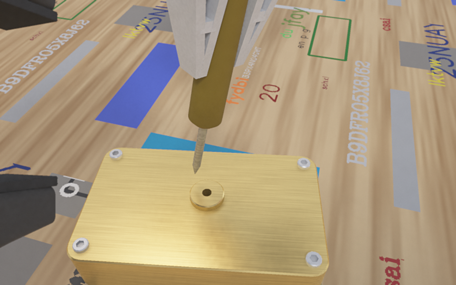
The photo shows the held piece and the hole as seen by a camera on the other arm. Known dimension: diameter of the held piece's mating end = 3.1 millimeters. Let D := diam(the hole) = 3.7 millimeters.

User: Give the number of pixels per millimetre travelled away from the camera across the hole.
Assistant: 2.1

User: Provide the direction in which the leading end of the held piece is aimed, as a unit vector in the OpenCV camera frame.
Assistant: [-0.18, 0.75, 0.64]

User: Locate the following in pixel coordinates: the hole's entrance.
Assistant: (206, 192)

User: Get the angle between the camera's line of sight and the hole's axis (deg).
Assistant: 37°

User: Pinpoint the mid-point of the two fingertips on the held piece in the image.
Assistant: (213, 65)

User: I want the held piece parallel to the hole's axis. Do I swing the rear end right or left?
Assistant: left

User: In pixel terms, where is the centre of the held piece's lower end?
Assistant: (194, 173)

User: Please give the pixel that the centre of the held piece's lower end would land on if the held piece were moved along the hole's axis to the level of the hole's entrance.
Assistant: (195, 183)

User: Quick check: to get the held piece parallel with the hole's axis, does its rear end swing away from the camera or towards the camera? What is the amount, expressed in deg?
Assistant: towards, 4°

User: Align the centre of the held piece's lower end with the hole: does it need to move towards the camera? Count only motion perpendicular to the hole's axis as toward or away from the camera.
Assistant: yes

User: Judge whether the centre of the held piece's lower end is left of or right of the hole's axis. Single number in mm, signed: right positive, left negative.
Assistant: -4

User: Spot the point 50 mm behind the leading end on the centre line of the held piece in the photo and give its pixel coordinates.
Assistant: (216, 56)

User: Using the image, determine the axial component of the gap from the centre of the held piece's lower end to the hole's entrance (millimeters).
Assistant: 6 mm
